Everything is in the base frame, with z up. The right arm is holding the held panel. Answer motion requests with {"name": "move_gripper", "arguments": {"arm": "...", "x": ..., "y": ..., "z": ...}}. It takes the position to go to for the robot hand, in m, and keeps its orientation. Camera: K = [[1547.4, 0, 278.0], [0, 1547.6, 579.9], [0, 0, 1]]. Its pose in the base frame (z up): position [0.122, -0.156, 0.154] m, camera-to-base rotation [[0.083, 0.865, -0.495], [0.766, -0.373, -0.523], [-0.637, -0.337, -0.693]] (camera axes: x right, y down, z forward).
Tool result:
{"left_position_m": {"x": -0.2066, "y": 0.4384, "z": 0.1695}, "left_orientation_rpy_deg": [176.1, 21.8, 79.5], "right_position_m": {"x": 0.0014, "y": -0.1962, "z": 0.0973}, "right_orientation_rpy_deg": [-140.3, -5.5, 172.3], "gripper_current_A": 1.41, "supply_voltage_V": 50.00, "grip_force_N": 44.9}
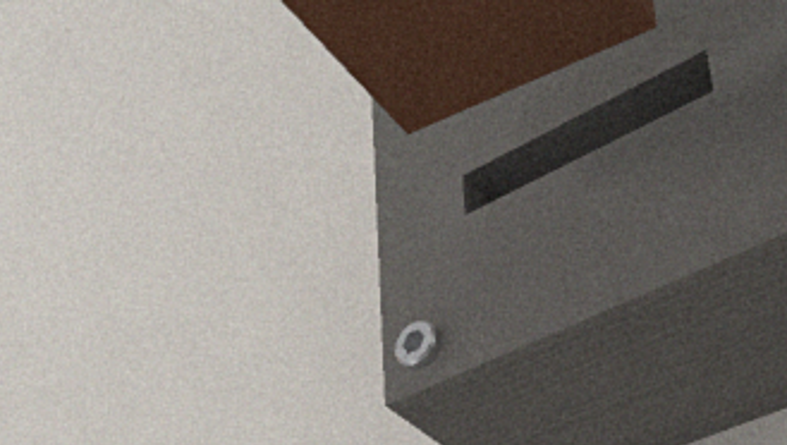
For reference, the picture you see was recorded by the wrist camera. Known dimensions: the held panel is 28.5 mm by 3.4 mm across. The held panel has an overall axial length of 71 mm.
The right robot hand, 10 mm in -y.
{"name": "move_gripper", "arguments": {"arm": "right", "x": 0.0014, "y": -0.2062, "z": 0.0973}}
